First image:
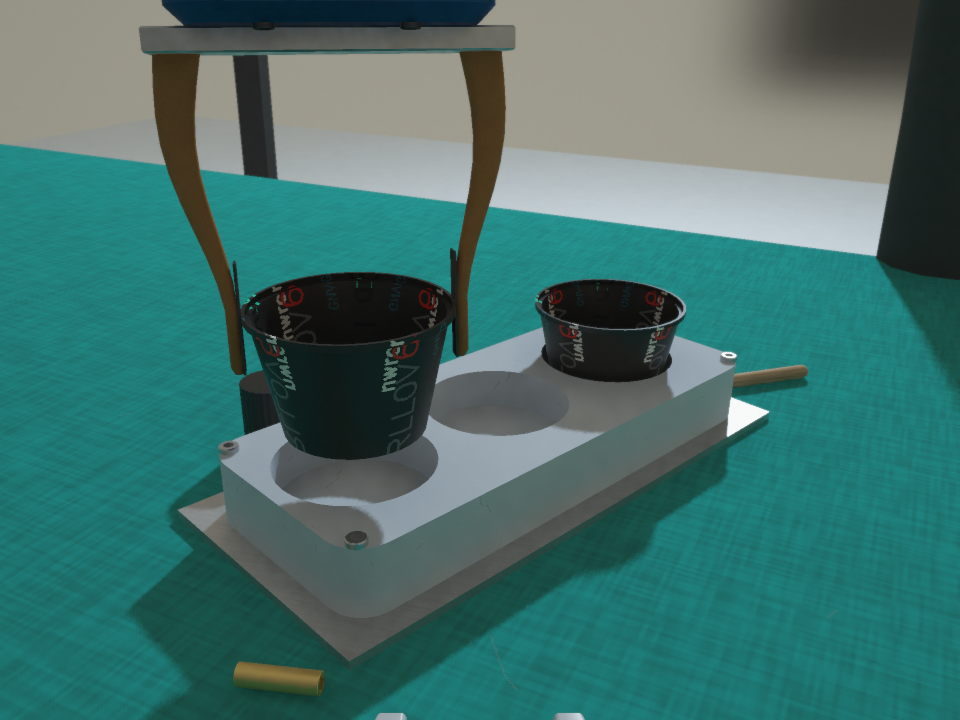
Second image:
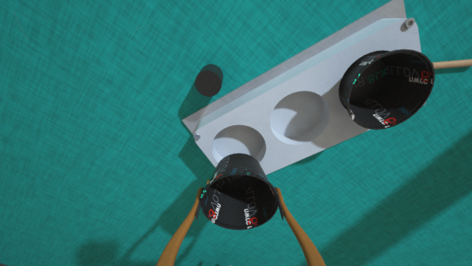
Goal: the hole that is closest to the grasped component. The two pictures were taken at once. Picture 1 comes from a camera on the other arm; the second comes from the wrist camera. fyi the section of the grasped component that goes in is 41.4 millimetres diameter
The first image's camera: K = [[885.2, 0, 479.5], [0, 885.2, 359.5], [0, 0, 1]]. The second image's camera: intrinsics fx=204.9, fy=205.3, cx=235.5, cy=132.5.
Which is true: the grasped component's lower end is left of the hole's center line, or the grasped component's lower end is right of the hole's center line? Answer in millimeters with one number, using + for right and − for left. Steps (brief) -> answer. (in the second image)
Leading end at (238,172), hole at (238,149)
Gap along the axis ≈ 19.0 mm
Pushed straight in, it lands at (238,159)
Its miss has a component of 0.5 px left
Scale that way ≈ 1.03 px/mm
Offset = 0.5 / 1.03 = 0.5 mm
Answer: -0.5
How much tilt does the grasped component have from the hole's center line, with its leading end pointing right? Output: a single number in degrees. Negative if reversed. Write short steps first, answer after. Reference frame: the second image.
Leading end at (238,172)
30 mm back along its center line: (239,197)
If it were straight, that would be at (239,197)
The difference has a component of 0.0 px left
At about 1.29 px/mm, that's 0.0 / 1.29 = 0.0 mm
Its back end leans asin(0.0 / 30) = 0° that way
Answer: 0
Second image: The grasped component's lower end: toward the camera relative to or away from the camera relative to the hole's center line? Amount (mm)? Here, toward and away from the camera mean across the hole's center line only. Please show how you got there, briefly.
The second image: leading end at (238,172), hole at (238,149)
The first image: leading end at (356,424), hole at (355,460)
Let g be the gap along the axis, d the offset away from the second image's camera, and s the offset to the right in the second image
s ≈ -0.4 mm
In the second image it looks 20.6 mm out along the axis: 0.55 g + 0.83 d = 20.6
In the first image it looks 10.4 mm out along the axis: 0.87 g - 0.5 d + 0.05 s = 10.4
Solving: g = 19.0 mm, d = 12.2 mm
Answer: 12.2 mm away
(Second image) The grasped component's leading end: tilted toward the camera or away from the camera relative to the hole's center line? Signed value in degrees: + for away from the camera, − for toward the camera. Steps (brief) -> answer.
If it were straight, the grasped component would be seen about 40° from end-on
It's seen about 40° from end-on
Its back end leans 40 - 40 = 0°
Answer: 0
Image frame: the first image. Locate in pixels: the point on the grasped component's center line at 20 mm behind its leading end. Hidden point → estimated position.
(352,361)
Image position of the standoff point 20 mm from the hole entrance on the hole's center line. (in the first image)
(352,402)
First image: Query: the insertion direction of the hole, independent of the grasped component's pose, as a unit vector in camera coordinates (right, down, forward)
[-0.01, 0.92, 0.40]
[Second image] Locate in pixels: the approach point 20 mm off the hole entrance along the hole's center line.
(239,162)
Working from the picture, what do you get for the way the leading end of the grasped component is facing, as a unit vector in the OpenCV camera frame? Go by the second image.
[0.00, -0.48, 0.88]
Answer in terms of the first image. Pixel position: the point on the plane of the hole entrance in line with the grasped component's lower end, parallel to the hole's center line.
(358,480)
